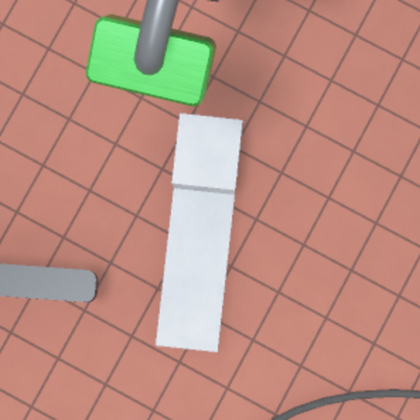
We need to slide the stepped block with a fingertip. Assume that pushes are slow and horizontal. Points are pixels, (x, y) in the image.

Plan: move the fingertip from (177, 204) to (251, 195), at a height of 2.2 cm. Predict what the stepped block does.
It slides along with almost no turn.
